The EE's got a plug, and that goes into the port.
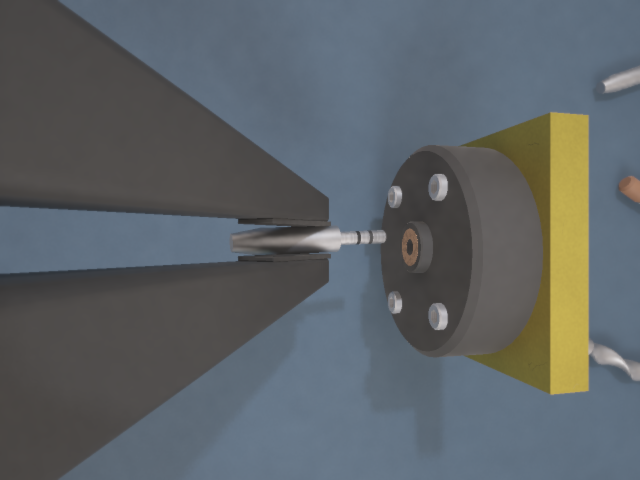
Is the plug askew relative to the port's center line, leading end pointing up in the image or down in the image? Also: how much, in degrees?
up, 2°
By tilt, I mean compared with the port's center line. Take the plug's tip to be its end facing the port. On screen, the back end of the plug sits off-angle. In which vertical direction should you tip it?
Up
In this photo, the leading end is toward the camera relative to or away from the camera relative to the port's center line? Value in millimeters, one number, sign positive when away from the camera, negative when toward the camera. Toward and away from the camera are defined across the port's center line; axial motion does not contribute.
2.8
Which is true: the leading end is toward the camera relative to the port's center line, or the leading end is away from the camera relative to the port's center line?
away
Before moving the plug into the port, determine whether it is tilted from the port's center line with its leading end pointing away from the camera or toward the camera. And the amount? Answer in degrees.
away, 7°
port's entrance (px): (409, 247)
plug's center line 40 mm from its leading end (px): (234, 242)
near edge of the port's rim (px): (413, 247)
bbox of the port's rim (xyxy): [406, 239, 413, 255]
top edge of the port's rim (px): (409, 239)
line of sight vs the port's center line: 65°
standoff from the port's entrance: 6.1 mm
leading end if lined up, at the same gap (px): (388, 247)
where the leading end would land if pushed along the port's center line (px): (405, 236)
